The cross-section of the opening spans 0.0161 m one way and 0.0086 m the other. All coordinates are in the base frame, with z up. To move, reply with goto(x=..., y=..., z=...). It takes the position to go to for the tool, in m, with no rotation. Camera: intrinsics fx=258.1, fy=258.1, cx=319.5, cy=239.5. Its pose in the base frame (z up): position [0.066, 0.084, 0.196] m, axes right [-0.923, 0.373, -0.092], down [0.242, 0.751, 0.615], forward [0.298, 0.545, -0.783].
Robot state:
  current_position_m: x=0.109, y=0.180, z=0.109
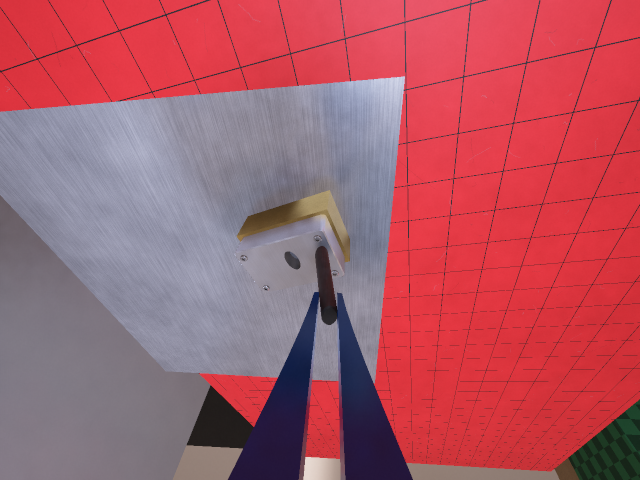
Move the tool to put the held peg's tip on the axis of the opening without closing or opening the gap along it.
goto(x=0.129, y=0.181, z=0.109)
